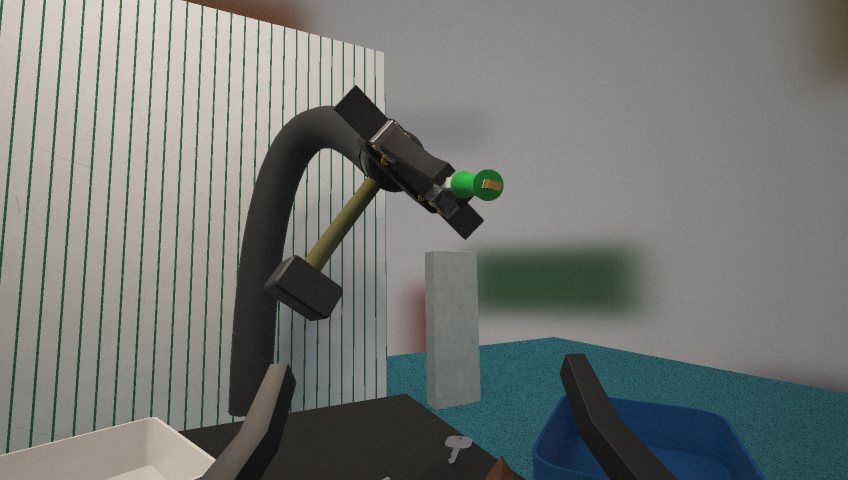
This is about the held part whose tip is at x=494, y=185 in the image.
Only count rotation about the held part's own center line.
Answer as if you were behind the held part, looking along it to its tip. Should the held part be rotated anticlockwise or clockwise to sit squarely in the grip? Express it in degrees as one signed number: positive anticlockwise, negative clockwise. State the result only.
30.6
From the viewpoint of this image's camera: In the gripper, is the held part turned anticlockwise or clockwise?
anticlockwise
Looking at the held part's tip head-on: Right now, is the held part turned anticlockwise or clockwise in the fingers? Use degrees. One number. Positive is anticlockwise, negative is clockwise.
30.6
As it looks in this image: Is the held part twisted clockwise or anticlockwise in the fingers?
anticlockwise
